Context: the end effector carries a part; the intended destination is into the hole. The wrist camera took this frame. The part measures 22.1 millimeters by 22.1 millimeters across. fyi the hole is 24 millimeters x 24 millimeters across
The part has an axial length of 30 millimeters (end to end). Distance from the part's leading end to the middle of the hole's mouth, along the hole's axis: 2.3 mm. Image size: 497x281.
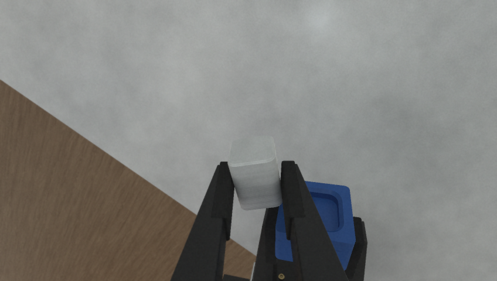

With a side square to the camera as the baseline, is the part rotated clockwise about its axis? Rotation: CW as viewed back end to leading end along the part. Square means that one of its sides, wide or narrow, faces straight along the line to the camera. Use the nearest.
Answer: Yes

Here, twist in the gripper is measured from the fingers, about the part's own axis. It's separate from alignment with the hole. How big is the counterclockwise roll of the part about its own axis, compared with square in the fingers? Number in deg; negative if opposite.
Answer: 0

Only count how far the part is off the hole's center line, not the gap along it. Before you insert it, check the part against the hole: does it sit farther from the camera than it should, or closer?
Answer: Farther

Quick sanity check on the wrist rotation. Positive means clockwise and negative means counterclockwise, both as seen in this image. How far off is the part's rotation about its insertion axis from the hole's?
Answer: -12°

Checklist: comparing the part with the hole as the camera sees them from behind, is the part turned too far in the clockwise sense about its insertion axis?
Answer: No
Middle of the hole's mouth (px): [315, 206]
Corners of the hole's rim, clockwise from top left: [293, 187], [338, 192], [340, 230], [289, 222]
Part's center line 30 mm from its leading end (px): [251, 149]
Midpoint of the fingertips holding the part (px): [257, 172]
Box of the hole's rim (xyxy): [289, 187, 340, 230]
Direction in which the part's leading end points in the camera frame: [0.18, 0.82, 0.54]
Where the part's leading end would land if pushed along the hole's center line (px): [261, 197]
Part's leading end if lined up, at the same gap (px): [315, 203]
